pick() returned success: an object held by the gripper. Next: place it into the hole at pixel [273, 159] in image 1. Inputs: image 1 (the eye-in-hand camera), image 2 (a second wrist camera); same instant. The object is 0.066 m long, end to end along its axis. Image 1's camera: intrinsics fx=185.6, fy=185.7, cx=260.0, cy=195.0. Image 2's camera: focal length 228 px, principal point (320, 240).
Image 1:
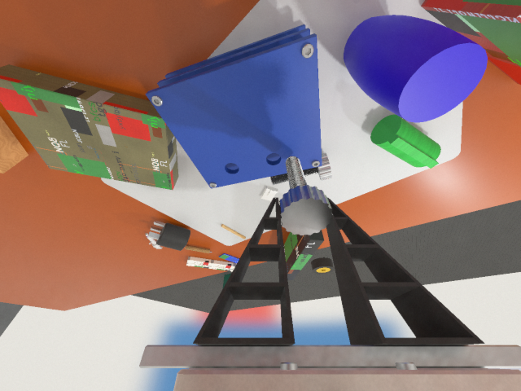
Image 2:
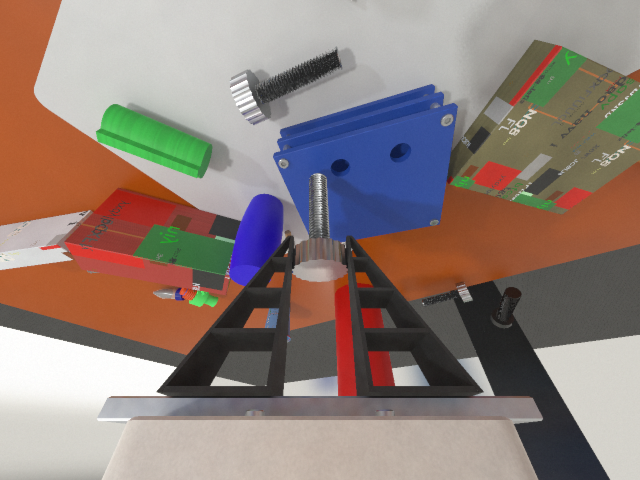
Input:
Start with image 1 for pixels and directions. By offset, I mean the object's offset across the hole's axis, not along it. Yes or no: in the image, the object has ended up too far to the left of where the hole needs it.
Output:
No
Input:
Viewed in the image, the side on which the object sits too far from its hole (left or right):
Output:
Right
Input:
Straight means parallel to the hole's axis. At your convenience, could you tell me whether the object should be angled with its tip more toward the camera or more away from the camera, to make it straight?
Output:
Toward
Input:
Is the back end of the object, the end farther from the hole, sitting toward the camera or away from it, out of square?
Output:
Toward the camera
